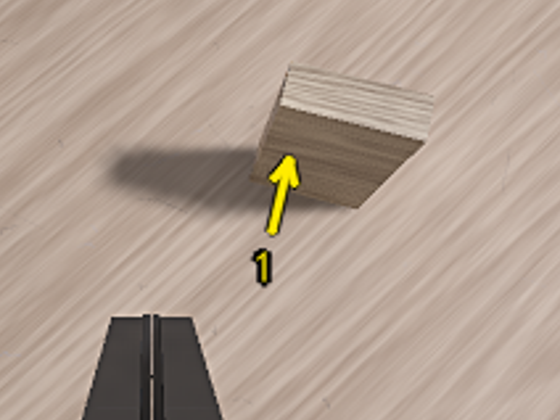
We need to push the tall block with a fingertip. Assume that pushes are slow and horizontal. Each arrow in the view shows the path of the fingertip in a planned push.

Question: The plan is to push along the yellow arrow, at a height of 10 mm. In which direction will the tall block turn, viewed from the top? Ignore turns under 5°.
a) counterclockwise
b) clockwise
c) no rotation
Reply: b
